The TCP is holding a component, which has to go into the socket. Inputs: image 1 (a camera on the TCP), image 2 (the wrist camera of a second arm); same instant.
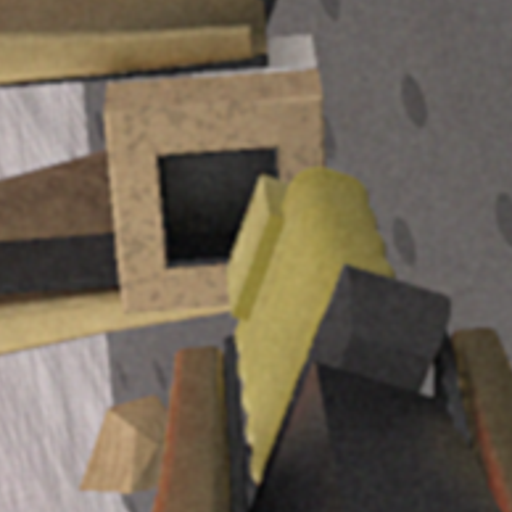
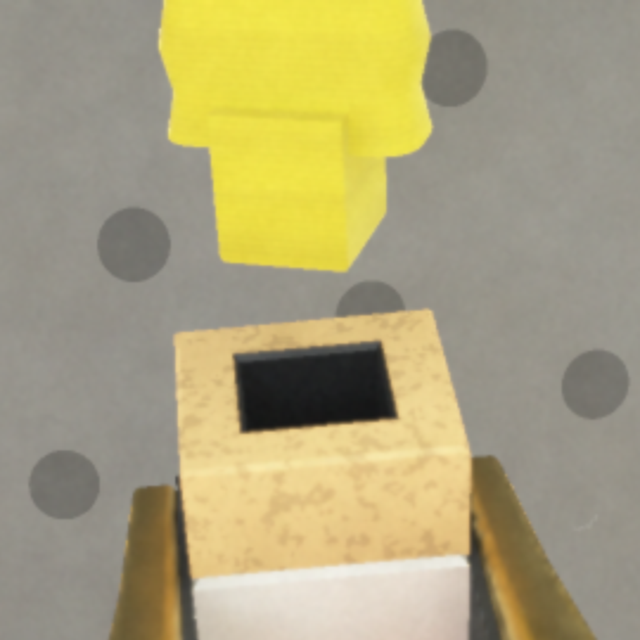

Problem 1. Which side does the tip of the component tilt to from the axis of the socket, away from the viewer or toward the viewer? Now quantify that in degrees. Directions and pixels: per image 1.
0 degrees

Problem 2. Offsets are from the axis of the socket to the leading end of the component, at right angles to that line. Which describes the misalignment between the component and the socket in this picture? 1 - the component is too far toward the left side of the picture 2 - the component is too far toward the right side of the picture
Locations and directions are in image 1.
2

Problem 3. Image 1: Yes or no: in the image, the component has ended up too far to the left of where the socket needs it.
No

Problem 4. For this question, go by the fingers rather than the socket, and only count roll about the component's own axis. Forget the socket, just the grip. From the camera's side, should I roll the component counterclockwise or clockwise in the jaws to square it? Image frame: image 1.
counterclockwise

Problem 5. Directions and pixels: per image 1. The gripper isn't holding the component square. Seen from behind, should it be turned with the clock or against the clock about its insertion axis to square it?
It should be turned against the clock.

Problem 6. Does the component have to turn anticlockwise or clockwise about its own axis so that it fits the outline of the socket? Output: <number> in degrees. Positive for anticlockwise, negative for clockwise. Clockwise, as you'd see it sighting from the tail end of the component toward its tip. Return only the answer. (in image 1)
23

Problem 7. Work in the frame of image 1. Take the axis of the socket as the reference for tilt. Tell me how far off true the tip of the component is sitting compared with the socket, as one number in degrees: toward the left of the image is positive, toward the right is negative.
2°

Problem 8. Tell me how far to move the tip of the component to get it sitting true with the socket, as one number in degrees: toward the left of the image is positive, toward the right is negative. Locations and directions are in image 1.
-2°

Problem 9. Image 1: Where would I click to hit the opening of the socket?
(220, 208)

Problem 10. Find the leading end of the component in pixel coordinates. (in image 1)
(294, 238)

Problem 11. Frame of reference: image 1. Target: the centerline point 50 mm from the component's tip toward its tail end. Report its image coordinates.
(345, 469)

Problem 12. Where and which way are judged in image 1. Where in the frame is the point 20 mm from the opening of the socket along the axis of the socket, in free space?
(223, 282)

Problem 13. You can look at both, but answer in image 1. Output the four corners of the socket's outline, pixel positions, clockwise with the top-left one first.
(160, 159), (272, 151), (278, 256), (169, 264)

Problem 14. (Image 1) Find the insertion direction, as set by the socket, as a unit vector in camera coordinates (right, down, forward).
[0.00, -0.47, 0.88]

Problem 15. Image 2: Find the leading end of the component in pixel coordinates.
(305, 239)

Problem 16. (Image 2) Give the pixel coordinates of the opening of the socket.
(313, 385)

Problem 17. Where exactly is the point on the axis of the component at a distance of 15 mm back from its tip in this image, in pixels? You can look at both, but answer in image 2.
(293, 48)

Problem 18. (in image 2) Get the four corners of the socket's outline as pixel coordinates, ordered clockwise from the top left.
(239, 356), (375, 343), (391, 416), (246, 429)

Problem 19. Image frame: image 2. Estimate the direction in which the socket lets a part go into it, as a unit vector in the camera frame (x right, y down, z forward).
[0.09, 0.77, 0.63]

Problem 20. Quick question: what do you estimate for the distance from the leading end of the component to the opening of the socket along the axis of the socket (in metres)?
0.0090 m

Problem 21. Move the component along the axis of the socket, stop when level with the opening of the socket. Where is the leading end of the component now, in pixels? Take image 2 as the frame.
(310, 341)

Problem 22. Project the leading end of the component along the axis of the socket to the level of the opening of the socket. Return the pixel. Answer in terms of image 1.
(289, 207)

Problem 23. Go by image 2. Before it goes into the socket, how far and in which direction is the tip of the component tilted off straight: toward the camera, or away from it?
2° toward the camera

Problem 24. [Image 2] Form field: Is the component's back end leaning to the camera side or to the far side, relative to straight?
The back end leans 2° to the far side.
